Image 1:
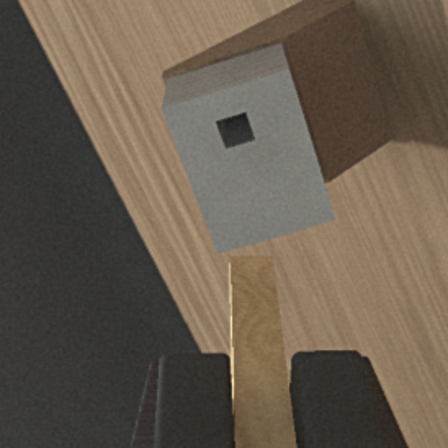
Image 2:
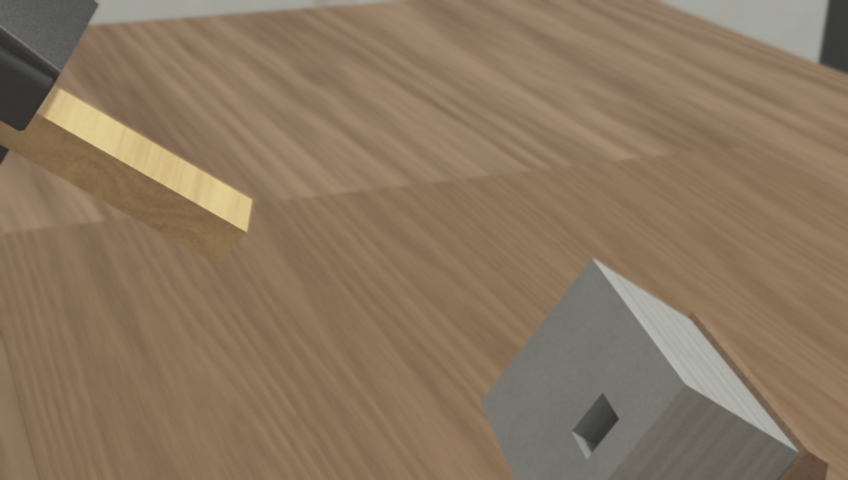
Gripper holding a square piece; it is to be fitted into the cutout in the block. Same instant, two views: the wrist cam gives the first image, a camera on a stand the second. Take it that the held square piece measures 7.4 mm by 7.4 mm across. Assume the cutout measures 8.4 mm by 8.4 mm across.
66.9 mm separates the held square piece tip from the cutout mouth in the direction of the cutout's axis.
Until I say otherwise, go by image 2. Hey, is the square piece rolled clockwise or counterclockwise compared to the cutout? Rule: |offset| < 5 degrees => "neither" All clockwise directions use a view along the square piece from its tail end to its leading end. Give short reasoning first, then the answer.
Across its leading end, its midline runs from (221, 248) to (249, 215)
Matched to the cutout, that would run from (221, 252) to (249, 211)
So it's rolled about 18° clockwise
So: clockwise
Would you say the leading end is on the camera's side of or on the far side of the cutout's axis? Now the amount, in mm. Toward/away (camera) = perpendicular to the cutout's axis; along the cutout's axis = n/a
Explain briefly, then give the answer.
Image 2: leading end at (235, 232), cutout at (594, 425)
Image 1: leading end at (251, 274), cutout at (235, 130)
Let g be the gap along the axis, d the offset away from image 2's camera, and s the offset downward in image 2
s ≈ 1.3 mm
In image 2 it looks 56.6 mm out along the axis: 0.84 g + 0.54 d = 56.6
In image 1 it looks 1.3 mm across the axis (right is positive): 0.54 d + 0.84 s = 1.3
Solving: g = 67.1 mm, d = 0.4 mm
So: far side, 0.4 mm
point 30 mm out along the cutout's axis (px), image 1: (238, 182)
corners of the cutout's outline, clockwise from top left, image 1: (215, 121), (246, 111), (255, 140), (225, 149)
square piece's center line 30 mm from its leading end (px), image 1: (259, 398)
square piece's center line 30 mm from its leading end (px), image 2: (43, 123)
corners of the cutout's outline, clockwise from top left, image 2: (602, 392), (619, 419), (586, 459), (571, 431)
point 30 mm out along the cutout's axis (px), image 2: (447, 341)
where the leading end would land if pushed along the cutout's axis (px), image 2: (590, 431)
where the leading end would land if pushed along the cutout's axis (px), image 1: (240, 129)
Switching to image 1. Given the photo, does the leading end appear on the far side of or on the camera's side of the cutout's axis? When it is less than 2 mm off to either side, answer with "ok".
ok
